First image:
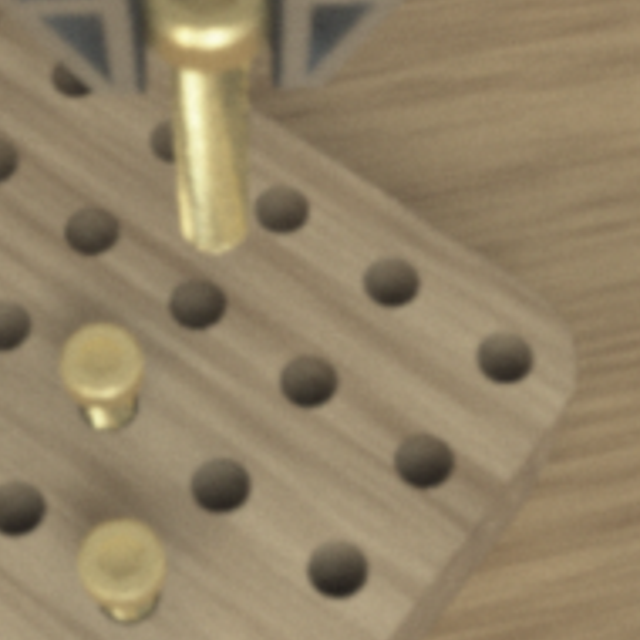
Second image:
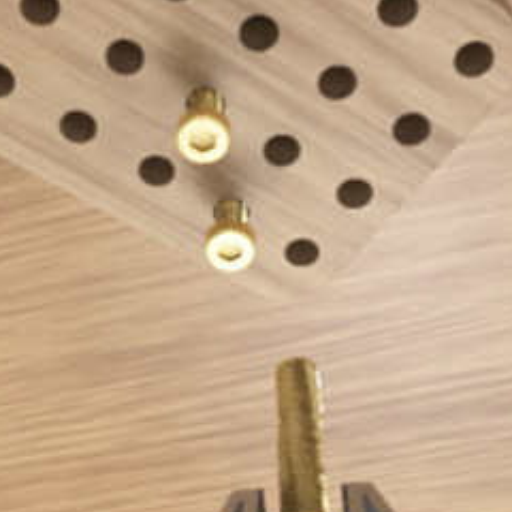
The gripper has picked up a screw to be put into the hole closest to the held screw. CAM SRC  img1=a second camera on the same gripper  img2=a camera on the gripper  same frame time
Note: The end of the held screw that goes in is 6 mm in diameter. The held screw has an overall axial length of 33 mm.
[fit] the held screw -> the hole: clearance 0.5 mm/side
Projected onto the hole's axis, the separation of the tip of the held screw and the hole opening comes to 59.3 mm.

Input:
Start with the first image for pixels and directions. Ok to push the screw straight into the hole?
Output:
Yes. It's lined up and straight, so guide it straight in.
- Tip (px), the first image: (215, 223)
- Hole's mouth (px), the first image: (220, 485)
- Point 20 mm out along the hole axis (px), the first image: (217, 414)
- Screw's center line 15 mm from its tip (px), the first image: (211, 125)
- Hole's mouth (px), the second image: (281, 150)
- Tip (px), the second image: (296, 371)
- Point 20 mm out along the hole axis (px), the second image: (284, 211)
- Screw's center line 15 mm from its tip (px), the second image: (300, 452)
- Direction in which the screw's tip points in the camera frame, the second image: [0.03, -0.58, 0.82]
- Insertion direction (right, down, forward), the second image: [0.03, -0.58, 0.81]
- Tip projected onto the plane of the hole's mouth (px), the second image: (284, 149)
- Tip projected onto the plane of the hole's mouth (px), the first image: (225, 484)
